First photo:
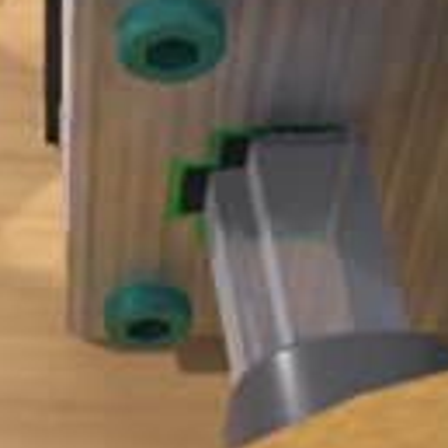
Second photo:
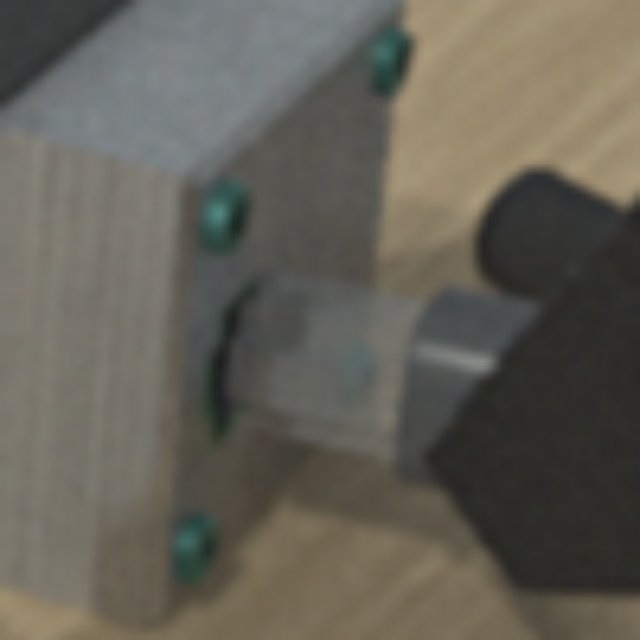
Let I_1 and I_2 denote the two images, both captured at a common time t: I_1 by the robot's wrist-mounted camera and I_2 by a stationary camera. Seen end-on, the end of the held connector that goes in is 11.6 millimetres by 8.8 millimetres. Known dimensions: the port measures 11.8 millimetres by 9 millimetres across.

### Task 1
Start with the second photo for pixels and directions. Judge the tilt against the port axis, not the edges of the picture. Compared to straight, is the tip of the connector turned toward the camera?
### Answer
Yes
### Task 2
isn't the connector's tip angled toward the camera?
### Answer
yes
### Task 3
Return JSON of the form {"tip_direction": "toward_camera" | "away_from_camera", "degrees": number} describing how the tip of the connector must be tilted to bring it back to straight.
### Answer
{"tip_direction": "away_from_camera", "degrees": 4.8}
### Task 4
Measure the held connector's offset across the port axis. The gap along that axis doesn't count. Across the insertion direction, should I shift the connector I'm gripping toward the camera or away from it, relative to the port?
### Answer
I should shift it toward the camera.
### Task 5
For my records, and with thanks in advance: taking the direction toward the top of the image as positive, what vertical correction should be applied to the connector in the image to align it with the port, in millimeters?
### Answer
-2 mm
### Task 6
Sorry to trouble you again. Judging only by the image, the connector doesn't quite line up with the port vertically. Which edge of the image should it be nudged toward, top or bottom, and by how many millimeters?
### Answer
Bottom, 2 mm
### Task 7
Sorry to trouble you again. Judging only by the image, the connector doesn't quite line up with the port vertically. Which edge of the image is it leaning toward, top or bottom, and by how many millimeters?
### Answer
Top, 2 mm
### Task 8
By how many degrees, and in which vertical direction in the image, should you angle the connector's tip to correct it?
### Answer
2.6° up
